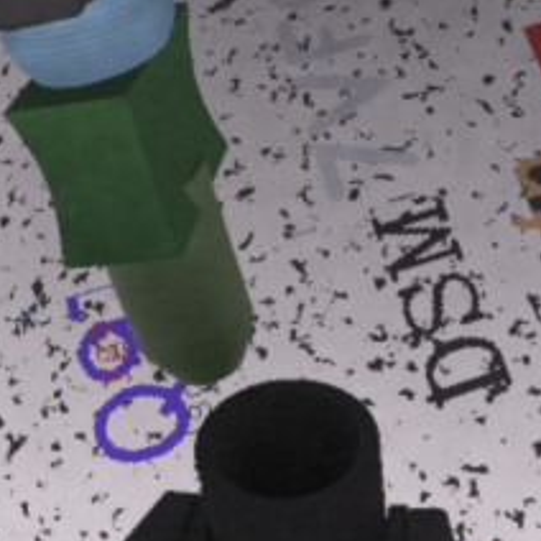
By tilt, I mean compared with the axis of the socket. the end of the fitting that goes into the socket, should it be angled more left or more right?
left

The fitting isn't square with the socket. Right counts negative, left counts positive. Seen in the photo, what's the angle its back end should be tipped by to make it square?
-9°

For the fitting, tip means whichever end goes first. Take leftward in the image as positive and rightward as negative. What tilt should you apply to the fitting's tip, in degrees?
9°

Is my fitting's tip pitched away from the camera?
No.

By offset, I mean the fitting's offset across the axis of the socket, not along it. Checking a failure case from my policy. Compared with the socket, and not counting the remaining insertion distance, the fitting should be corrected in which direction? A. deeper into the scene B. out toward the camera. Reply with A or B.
B

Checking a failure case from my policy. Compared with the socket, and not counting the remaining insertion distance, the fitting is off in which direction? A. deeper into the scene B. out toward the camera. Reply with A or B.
A

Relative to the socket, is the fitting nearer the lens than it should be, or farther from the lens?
Farther

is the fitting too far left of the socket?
yes
